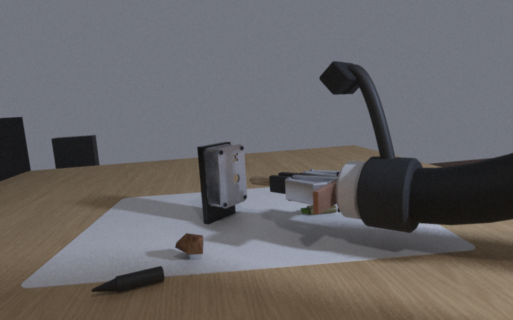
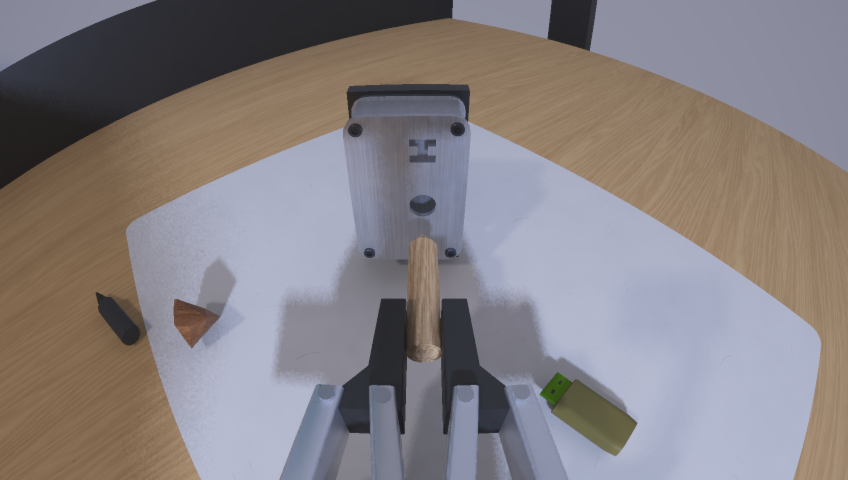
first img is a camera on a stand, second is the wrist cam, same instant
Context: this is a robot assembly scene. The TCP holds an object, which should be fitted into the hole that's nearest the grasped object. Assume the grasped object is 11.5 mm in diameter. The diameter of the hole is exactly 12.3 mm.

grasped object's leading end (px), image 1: (249, 179)
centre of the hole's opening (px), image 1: (236, 178)
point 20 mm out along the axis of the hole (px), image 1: (248, 179)
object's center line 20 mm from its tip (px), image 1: (261, 180)
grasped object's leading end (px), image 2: (422, 236)
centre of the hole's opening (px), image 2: (422, 205)
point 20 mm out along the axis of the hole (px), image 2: (422, 234)
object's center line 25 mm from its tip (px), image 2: (423, 281)
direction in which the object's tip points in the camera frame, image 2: [-0.01, -0.67, 0.74]
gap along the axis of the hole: 21 mm
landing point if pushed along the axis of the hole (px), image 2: (422, 205)
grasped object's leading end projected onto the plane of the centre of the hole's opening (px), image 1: (236, 178)

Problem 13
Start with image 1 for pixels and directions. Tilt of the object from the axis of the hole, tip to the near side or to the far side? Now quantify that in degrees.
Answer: 0°
